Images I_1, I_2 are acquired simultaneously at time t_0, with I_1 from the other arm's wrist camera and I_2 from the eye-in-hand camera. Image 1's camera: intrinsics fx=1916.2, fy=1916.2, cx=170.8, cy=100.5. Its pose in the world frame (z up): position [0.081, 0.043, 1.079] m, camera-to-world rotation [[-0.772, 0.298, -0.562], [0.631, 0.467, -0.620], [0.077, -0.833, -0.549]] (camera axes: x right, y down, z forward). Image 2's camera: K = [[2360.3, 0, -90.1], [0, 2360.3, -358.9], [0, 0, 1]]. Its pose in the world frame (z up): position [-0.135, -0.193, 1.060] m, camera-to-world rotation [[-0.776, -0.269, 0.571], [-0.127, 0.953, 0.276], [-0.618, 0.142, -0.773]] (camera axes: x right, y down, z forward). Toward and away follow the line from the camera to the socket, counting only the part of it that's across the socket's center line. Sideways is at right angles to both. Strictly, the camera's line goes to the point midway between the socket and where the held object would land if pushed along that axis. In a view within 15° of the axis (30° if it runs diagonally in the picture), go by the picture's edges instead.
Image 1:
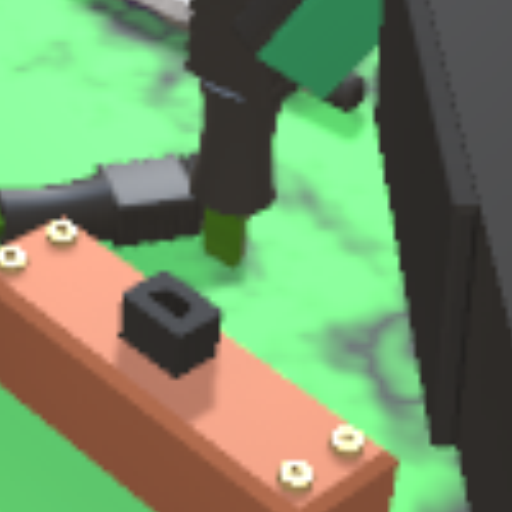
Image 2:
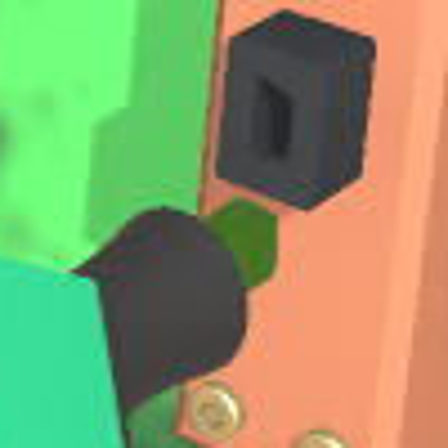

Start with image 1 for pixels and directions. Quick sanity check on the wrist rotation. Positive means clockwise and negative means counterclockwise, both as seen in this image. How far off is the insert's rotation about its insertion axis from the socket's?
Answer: -7°
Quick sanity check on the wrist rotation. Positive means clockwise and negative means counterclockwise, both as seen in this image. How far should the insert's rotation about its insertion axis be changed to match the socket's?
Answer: 7°
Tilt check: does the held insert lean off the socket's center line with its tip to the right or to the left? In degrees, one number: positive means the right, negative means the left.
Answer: 1
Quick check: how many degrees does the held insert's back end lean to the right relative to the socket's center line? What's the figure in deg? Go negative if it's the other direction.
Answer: -1
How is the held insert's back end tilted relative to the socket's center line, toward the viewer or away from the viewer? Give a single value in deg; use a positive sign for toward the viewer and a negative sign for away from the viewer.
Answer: 0
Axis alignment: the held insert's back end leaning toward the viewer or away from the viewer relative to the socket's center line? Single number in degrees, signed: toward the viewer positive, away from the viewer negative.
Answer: 0
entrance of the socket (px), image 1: (172, 302)
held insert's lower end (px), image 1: (225, 257)
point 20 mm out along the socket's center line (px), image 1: (183, 187)
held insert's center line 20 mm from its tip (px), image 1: (237, 139)
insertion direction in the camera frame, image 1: [-0.08, 0.83, 0.55]
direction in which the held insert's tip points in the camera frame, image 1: [-0.07, 0.83, 0.55]
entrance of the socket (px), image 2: (270, 123)
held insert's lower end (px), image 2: (263, 236)
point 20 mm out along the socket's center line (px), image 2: (128, 208)
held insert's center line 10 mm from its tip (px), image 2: (190, 283)
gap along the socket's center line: 0.0084 m
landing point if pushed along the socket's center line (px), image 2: (319, 199)
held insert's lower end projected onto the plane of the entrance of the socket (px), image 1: (219, 304)
